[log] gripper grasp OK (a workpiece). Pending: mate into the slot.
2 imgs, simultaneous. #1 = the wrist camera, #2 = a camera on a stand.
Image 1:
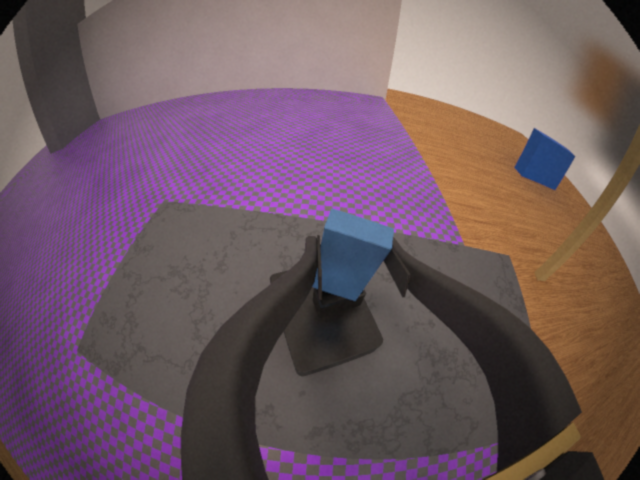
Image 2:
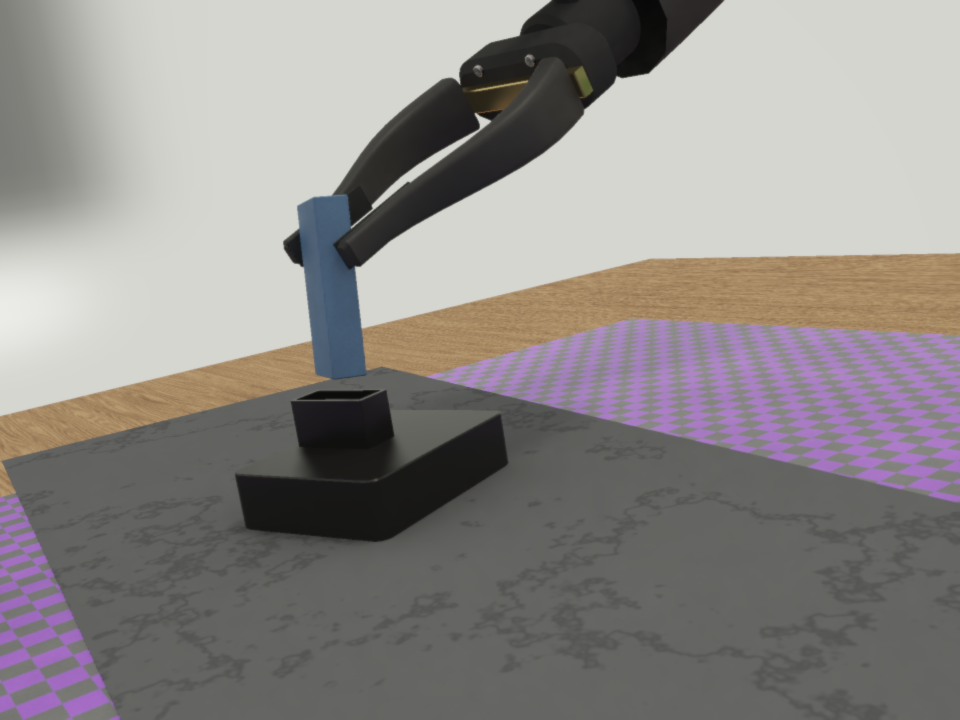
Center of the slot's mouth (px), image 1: (340, 291)
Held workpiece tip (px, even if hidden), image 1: (336, 286)
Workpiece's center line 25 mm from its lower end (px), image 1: (343, 269)
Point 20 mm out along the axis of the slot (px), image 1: (344, 277)
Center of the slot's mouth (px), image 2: (338, 394)
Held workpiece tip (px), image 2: (340, 375)
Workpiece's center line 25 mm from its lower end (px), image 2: (333, 310)
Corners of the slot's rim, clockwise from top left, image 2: (295, 399), (318, 390), (381, 390), (359, 399)
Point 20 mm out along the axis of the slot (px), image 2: (328, 345)
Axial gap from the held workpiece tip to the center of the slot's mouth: 8.2 mm
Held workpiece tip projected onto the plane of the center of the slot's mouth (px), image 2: (344, 395)
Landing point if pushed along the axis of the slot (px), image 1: (334, 291)
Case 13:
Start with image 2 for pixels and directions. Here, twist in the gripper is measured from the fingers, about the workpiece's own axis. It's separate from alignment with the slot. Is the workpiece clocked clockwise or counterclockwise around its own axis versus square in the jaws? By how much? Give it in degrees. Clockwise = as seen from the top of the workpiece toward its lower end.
18° clockwise
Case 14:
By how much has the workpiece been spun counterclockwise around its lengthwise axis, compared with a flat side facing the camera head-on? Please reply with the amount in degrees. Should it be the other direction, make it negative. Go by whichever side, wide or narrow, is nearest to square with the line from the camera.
+13
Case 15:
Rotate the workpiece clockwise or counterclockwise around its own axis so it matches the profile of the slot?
Counterclockwise
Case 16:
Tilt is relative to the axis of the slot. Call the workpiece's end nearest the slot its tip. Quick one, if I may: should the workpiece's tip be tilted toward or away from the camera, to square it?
Away
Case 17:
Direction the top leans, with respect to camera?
Away from the camera.
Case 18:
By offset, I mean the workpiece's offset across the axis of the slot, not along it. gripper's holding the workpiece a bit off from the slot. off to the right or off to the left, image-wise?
to the right
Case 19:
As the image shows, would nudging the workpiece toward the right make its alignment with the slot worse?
Yes
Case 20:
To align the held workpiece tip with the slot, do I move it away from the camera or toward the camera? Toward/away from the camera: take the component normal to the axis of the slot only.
Away
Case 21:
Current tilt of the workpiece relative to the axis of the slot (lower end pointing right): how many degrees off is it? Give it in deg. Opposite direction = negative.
-4
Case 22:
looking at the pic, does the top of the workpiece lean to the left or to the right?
right
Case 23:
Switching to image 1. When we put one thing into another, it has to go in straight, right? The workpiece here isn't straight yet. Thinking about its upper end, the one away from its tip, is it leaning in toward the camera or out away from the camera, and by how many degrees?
In toward the camera, 5 degrees.
